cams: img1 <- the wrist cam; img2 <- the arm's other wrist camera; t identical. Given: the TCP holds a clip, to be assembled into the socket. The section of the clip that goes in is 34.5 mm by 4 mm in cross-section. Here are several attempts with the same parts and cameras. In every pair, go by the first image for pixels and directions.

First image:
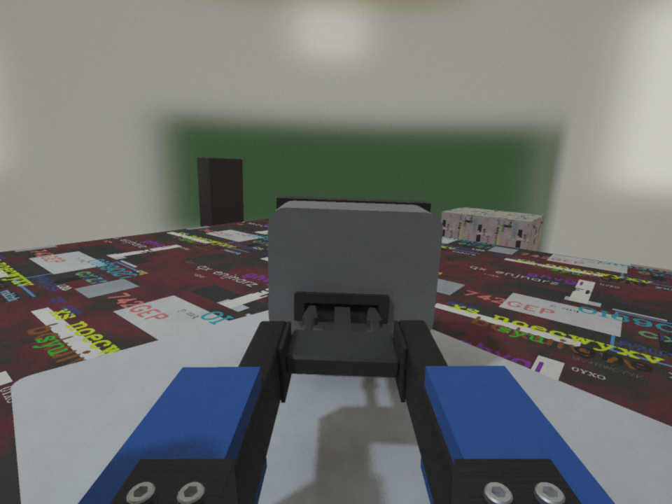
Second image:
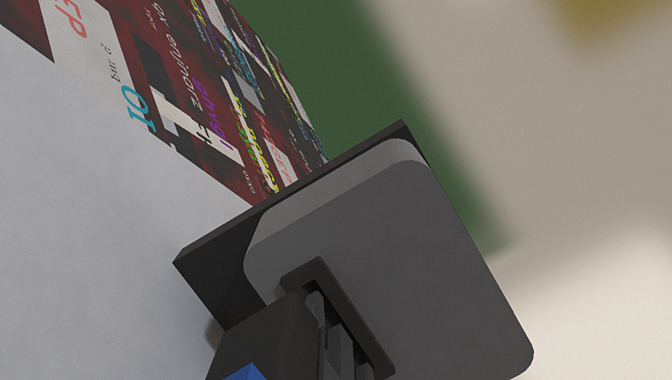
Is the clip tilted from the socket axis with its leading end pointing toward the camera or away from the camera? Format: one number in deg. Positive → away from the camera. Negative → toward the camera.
0.0
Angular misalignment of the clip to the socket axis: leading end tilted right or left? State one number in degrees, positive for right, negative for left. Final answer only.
0.2
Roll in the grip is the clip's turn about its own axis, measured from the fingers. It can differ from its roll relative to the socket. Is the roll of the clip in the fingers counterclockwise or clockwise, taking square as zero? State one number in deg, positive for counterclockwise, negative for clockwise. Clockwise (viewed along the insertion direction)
-2.7
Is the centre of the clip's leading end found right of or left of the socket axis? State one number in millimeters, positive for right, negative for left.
0.3
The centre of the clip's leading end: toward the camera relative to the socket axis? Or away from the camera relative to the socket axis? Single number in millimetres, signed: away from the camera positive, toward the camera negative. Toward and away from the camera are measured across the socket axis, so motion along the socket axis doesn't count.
-0.1
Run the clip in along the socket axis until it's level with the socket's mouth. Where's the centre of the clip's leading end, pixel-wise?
[342, 308]
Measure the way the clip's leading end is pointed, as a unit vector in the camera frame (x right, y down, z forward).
[0.01, -0.24, 0.97]

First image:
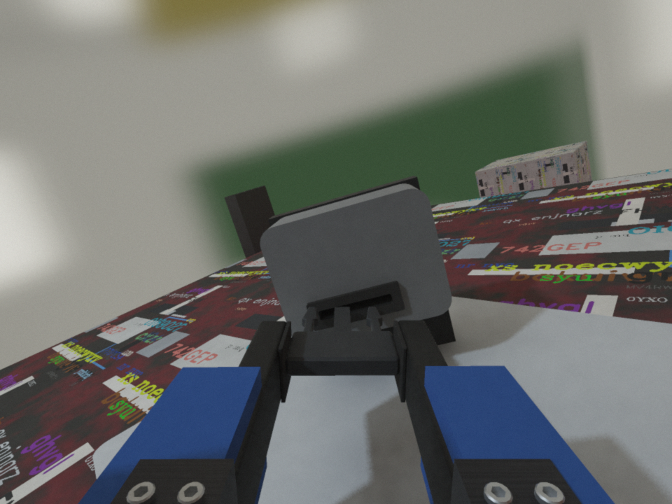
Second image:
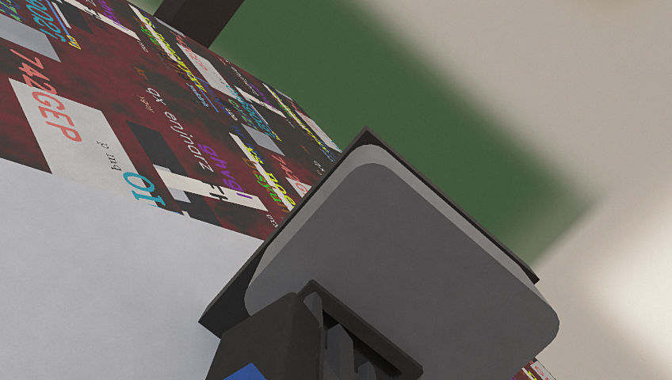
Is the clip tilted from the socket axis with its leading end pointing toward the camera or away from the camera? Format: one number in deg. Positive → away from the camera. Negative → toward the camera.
1.0
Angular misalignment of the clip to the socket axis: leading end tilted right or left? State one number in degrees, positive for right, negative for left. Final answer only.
-2.8
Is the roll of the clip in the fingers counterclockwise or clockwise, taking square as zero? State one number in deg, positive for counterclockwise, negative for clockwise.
0.0
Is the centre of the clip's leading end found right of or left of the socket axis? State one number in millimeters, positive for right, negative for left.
-5.9
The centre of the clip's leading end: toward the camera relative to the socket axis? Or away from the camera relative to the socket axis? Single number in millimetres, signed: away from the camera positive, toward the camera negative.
1.1
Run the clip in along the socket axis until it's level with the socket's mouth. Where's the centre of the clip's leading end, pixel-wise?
[342, 308]
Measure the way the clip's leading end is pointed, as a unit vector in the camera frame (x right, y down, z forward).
[0.01, -0.24, 0.97]

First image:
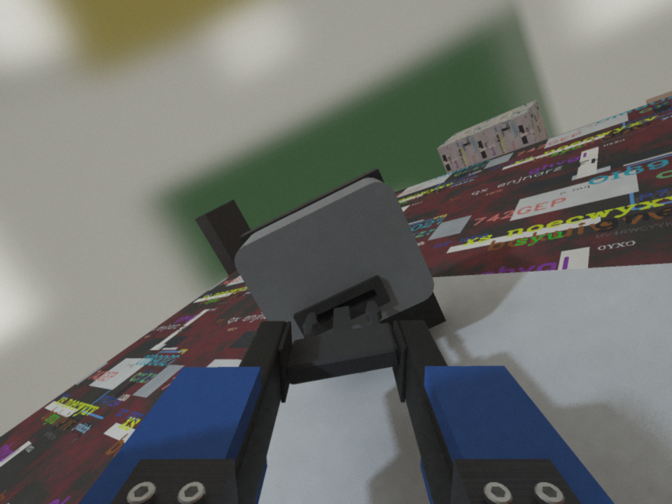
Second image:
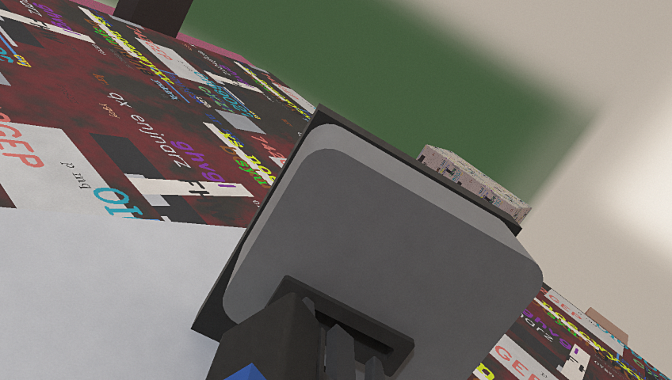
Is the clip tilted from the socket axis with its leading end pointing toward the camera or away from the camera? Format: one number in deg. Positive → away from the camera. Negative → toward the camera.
1.6
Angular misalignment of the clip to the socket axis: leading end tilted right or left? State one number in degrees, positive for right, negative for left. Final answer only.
2.5
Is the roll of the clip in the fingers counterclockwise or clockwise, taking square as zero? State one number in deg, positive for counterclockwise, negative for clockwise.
11.2
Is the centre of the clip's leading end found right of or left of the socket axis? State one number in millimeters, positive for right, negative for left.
0.0
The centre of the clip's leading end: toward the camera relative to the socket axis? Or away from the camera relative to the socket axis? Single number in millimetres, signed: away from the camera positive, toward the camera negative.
0.0
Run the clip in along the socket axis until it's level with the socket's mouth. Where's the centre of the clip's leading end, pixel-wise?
[341, 308]
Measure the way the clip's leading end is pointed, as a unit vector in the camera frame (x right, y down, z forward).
[0.01, -0.24, 0.97]
